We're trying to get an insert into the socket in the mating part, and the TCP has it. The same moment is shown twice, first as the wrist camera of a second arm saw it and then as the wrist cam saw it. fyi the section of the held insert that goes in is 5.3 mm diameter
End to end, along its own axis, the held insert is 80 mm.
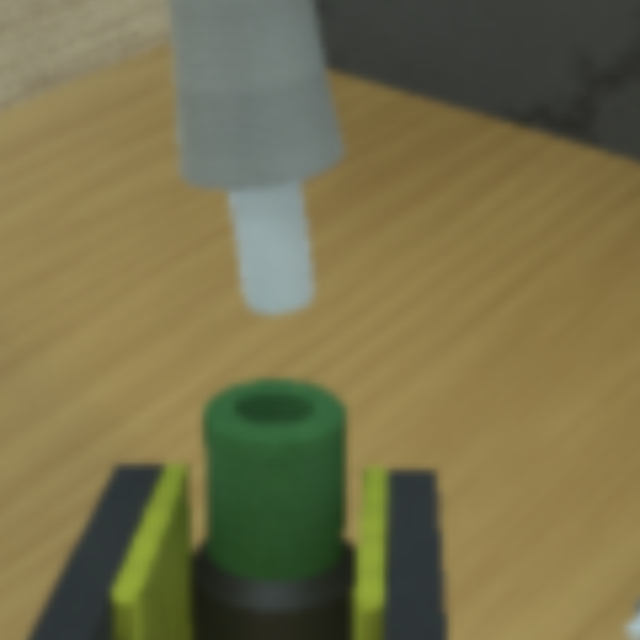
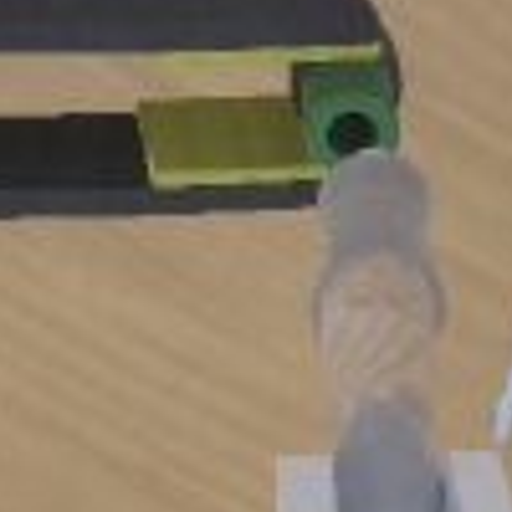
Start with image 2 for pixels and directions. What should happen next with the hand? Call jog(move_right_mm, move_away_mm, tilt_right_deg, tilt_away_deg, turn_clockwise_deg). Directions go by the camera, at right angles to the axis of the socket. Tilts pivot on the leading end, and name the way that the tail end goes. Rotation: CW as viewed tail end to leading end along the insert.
jog(-1.7, -0.5, 2, 8, 0)
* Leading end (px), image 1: (280, 299)
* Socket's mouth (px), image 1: (275, 406)
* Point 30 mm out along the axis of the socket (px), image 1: (276, 15)
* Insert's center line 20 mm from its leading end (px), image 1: (245, 42)
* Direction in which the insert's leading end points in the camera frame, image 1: [0.10, 0.89, 0.44]
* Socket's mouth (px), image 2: (353, 135)
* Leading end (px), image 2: (373, 168)
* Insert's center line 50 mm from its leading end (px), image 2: (380, 370)
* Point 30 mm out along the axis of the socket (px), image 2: (371, 265)
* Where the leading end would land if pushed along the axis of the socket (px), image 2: (368, 137)
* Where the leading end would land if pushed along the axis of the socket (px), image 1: (280, 396)

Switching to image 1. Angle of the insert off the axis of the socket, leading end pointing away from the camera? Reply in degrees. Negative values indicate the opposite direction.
3.1

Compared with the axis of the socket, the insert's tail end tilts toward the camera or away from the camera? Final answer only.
Toward
